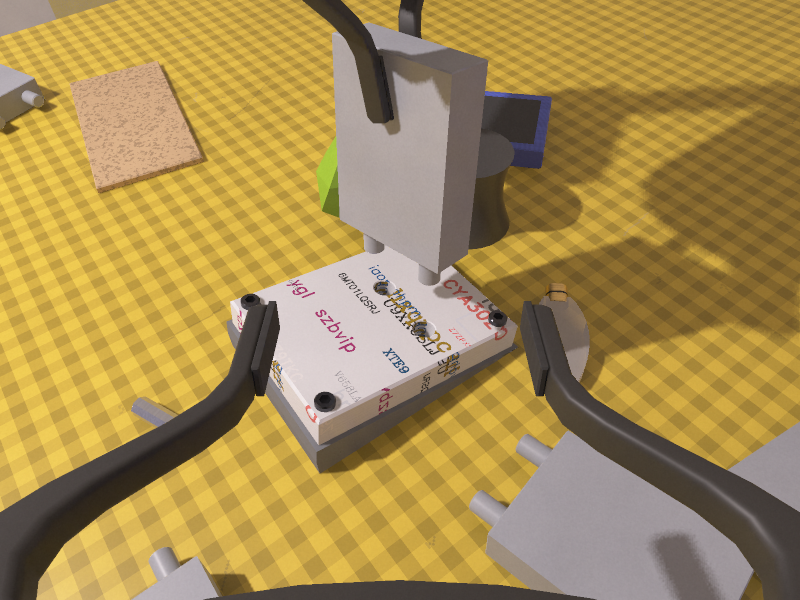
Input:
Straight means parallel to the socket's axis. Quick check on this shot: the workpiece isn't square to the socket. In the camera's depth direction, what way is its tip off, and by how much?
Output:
Toward the camera, 4°
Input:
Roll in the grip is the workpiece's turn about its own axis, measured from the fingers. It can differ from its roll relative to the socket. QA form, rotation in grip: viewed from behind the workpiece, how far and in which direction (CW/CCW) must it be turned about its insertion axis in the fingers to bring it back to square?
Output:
12° CCW
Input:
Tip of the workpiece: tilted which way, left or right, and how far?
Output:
4° to the right
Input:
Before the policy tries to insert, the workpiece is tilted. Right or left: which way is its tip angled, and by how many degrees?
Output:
Right, 4 degrees
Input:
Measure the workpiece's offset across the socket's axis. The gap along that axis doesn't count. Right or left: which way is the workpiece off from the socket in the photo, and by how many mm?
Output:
Left, 3 mm
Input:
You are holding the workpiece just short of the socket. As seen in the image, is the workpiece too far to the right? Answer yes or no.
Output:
No
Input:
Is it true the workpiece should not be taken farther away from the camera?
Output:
No
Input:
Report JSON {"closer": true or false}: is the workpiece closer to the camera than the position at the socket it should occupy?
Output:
{"closer": true}
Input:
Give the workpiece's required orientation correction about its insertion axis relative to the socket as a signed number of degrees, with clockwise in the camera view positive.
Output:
11°
